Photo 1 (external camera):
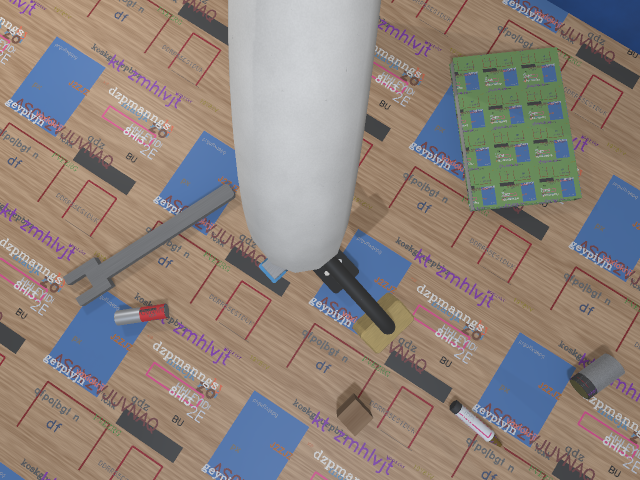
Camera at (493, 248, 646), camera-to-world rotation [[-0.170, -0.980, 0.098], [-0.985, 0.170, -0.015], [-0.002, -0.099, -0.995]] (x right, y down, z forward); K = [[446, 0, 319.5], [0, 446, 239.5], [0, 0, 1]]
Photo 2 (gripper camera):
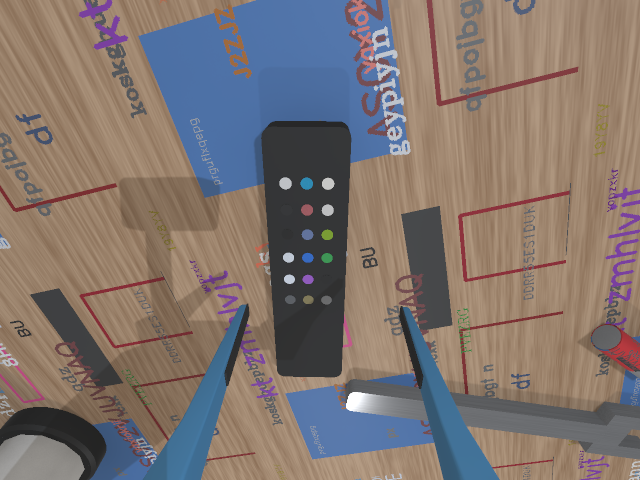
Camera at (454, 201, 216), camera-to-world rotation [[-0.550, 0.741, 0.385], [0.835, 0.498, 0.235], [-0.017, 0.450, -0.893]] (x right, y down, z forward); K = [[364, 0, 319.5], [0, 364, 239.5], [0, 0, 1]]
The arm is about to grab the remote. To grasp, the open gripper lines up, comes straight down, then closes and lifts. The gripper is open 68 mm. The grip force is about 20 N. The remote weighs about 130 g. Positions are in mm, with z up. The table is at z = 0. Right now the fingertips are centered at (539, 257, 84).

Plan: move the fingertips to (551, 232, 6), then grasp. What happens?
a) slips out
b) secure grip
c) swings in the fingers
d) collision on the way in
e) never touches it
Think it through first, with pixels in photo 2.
Open fingertips: (230, 228) and (336, 229)
Their height above the table: 6 mm
Way in: a finger hits the remote at (337, 242).
Answer: d
